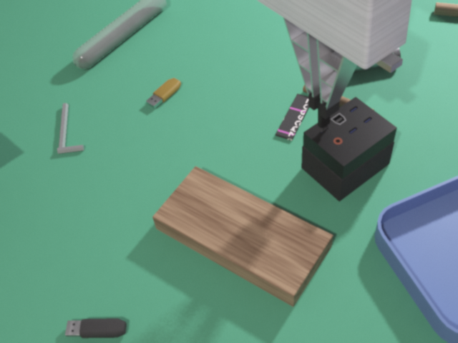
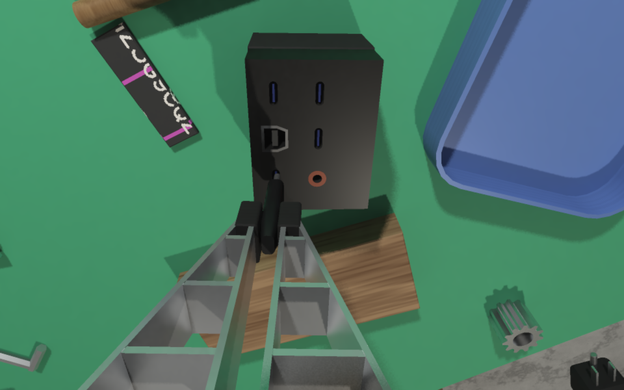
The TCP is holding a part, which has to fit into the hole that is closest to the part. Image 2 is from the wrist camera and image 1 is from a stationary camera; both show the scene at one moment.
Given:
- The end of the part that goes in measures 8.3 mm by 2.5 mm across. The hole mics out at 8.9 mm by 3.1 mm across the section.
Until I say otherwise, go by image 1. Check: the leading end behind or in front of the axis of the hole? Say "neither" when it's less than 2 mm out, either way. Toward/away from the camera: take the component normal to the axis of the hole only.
neither

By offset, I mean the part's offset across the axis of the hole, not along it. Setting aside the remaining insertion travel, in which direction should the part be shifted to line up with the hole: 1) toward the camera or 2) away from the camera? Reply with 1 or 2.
2

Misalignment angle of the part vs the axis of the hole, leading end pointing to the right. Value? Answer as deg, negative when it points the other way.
3

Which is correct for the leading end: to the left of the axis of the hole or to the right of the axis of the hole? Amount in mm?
0 mm
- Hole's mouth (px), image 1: (324, 129)
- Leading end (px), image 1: (323, 129)
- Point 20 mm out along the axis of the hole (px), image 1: (325, 113)
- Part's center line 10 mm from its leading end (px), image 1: (324, 121)
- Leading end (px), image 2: (277, 182)
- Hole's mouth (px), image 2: (276, 179)
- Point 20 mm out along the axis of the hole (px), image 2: (275, 205)
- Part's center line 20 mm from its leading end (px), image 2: (273, 209)
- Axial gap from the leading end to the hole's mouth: 1 mm
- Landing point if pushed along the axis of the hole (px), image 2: (277, 180)
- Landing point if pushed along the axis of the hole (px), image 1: (323, 130)
